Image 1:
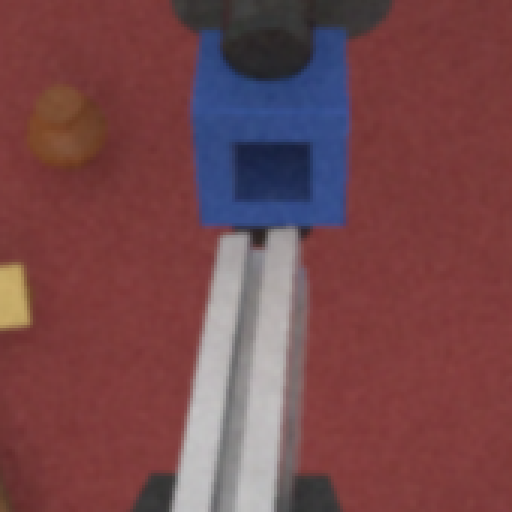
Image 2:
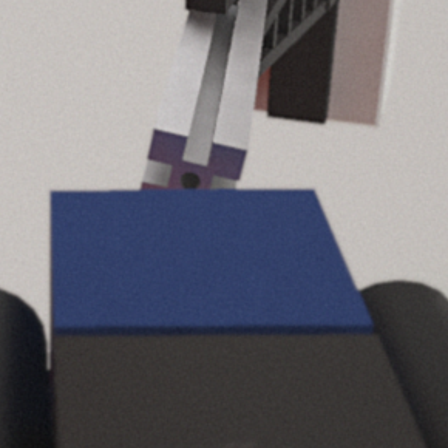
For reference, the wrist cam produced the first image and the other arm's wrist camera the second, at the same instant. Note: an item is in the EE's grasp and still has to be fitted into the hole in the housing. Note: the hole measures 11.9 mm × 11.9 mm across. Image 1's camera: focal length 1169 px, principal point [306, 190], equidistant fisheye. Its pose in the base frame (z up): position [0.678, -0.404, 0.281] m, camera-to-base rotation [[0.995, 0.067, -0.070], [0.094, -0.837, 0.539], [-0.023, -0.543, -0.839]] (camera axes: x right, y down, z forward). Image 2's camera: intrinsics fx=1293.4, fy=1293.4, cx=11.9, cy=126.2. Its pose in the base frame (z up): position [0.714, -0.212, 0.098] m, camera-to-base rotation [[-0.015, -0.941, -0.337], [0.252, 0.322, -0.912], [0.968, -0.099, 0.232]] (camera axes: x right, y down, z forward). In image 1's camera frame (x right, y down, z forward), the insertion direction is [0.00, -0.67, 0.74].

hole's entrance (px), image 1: [271, 172]
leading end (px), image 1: [265, 263]
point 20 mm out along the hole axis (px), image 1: [268, 268]
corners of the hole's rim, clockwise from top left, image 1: [229, 140], [311, 140], [311, 201], [232, 201]
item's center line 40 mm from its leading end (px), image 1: [241, 475]
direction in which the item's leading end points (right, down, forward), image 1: [0.04, -0.50, 0.86]
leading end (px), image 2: [190, 181]
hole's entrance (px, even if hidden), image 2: [175, 298]
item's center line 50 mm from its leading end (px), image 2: [222, 29]
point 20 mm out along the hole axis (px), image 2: [155, 192]
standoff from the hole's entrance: 23 mm
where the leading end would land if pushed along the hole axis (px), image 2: [219, 299]
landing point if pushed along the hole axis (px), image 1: [269, 151]

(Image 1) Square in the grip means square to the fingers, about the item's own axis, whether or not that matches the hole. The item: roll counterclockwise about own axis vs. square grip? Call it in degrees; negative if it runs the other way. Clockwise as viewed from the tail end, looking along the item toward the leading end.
9

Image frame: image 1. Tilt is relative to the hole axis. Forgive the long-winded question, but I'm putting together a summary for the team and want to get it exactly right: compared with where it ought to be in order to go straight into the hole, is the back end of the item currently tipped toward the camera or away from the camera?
Toward

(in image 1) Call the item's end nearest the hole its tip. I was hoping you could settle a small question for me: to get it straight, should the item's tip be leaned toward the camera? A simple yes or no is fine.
Yes

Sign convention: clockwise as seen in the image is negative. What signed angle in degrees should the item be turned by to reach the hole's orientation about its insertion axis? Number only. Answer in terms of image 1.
-10

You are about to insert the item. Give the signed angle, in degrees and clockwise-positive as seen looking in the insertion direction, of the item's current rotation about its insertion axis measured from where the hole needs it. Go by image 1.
-10°

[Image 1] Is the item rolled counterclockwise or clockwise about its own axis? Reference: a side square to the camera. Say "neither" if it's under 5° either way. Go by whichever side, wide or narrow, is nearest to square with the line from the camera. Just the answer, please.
counterclockwise

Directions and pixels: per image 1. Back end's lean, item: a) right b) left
b

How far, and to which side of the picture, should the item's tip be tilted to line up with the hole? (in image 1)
3° to the left

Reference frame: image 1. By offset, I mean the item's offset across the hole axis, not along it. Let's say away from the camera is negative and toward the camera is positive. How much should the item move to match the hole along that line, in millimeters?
-4 mm

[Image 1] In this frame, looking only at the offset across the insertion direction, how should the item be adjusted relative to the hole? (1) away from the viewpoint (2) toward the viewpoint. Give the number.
1

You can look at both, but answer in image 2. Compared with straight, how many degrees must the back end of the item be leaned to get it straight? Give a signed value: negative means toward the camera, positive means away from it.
-5°

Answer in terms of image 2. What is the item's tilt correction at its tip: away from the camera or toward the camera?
The tip needs 5° away from the camera.
